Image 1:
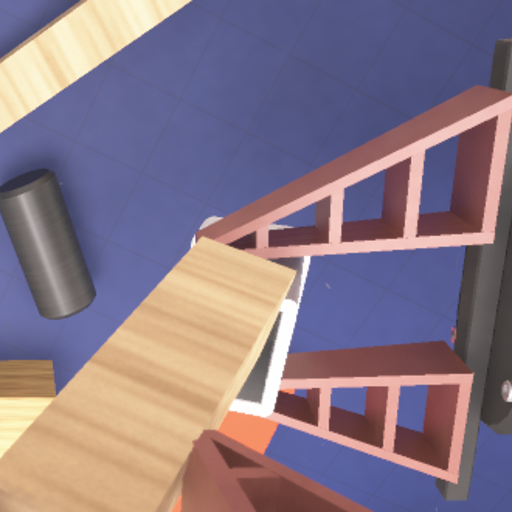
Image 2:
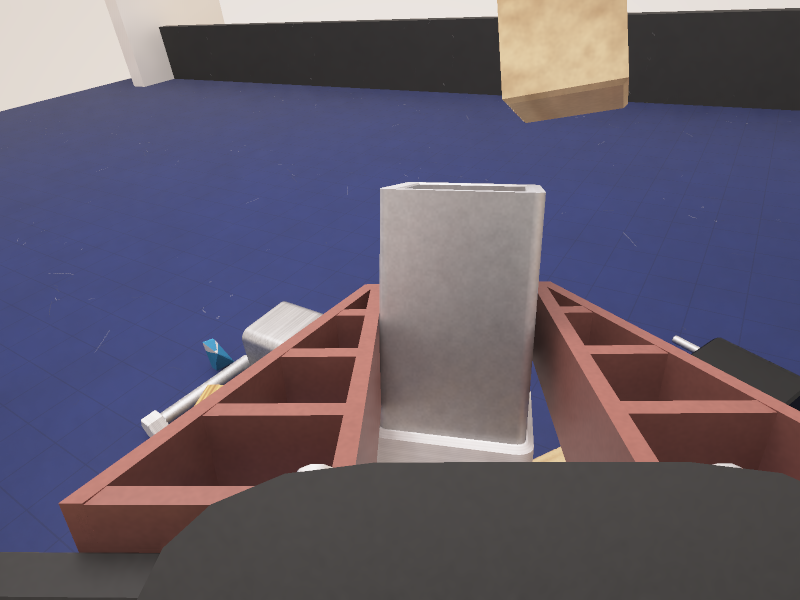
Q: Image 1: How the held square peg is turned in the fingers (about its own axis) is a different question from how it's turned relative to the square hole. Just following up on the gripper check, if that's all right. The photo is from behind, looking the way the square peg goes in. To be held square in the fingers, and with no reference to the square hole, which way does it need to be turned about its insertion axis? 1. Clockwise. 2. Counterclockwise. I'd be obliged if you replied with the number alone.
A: 2
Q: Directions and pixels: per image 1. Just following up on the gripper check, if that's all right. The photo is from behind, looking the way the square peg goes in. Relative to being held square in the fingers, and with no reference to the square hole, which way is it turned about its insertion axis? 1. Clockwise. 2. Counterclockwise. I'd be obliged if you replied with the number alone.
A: 1
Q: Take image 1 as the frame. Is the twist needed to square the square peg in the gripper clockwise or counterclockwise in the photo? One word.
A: counterclockwise
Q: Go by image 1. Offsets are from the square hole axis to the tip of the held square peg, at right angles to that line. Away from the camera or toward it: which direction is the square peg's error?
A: Toward the camera.
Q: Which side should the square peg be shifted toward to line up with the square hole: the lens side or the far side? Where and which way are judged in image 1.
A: the far side
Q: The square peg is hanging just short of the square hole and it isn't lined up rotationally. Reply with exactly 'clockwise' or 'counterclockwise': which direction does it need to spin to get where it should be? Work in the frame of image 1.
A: counterclockwise
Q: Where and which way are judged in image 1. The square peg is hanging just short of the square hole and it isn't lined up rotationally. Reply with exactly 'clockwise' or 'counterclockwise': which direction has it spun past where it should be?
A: clockwise
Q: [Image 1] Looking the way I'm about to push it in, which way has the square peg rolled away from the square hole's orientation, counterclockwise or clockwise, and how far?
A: Clockwise, 10.2°.
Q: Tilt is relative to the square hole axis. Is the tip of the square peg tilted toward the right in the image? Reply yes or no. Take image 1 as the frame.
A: yes
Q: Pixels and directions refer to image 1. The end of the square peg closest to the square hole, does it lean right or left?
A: It leans right.
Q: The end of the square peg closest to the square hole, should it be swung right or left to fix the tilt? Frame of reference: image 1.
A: It should be swung left.
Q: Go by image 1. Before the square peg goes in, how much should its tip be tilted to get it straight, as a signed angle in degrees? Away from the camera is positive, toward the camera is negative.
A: +7.7°
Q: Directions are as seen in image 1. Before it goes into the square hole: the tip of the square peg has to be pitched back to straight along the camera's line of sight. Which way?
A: Away from the lens
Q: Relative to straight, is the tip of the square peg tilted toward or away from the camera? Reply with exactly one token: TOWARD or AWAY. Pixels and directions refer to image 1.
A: TOWARD
